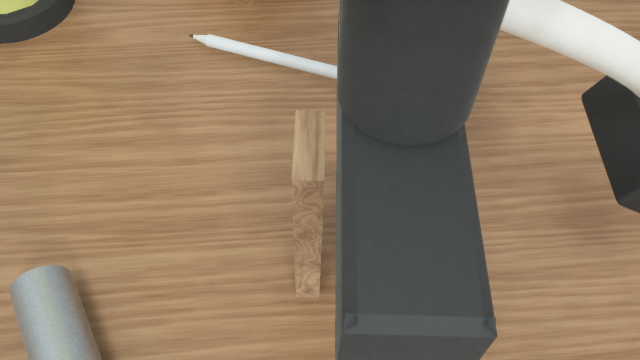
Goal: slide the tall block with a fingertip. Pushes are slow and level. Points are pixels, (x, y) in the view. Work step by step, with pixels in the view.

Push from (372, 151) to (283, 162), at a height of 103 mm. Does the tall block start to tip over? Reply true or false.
Center of mass: (309, 215)
The push is 103 mm up, and the edge of the base is 7 mm past the center of mass.
Tipping takes table friction over about 0.1, and most tables have more.
Answer: true
